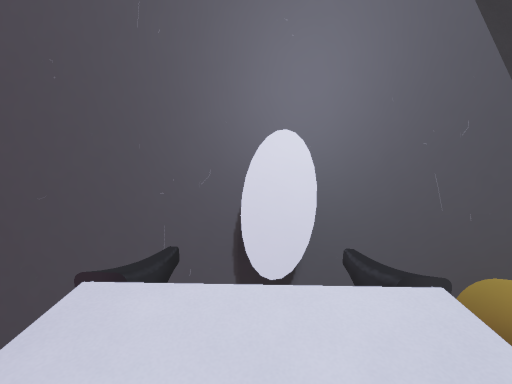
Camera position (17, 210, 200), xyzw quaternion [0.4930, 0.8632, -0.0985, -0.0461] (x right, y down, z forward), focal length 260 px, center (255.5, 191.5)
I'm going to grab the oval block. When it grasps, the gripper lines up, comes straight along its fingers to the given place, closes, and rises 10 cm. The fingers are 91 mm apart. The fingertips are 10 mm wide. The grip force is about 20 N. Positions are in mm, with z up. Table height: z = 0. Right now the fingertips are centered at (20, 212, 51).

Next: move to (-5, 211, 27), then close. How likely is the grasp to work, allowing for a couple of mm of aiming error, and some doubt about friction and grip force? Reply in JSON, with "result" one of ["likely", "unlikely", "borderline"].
{"result": "likely"}

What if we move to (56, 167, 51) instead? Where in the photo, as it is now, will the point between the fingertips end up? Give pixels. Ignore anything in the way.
(157, 270)

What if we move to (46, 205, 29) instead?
(230, 285)

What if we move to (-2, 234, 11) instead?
(302, 242)
